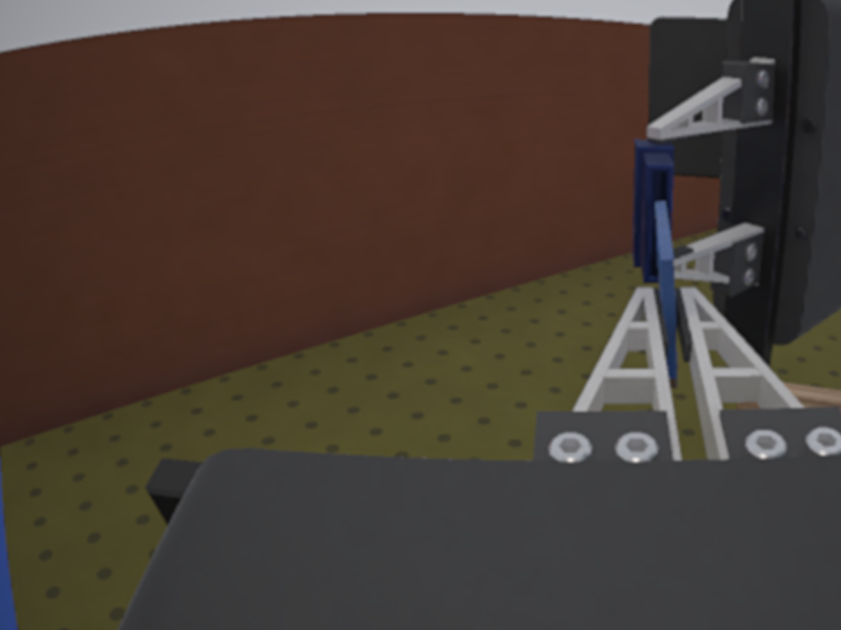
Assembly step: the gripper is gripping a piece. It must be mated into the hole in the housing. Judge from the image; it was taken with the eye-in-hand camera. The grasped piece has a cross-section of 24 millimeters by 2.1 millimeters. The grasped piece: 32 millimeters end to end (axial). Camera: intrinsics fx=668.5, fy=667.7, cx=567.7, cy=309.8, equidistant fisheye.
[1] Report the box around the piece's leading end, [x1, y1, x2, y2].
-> [654, 201, 669, 308]
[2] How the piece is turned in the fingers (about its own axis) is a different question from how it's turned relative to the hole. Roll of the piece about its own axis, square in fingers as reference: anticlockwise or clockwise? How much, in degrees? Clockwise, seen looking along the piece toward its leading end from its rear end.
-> 5° anticlockwise
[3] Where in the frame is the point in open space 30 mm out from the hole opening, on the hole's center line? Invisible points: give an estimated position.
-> (672, 275)
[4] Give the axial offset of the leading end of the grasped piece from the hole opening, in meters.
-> 0.0122
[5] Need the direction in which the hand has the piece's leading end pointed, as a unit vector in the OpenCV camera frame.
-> [0.09, -0.44, 0.90]
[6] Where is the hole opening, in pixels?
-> (658, 226)
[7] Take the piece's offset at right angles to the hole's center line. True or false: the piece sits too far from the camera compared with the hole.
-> True
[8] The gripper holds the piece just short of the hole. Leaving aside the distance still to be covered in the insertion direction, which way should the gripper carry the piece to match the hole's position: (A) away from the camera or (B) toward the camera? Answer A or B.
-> B
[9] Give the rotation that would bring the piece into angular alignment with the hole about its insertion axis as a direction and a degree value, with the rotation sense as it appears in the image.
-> clockwise 5 deg
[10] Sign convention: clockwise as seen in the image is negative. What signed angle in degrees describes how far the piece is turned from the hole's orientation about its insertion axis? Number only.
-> 5
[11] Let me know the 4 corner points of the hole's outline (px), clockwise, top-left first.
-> (653, 172), (666, 172), (662, 277), (650, 277)
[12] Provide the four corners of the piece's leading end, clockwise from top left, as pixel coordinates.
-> (654, 201), (665, 201), (669, 308), (660, 308)
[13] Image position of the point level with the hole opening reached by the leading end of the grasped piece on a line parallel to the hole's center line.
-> (657, 238)
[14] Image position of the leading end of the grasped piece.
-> (662, 256)
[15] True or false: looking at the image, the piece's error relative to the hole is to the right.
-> False
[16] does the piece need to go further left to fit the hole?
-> no
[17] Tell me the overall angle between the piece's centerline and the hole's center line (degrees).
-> 3
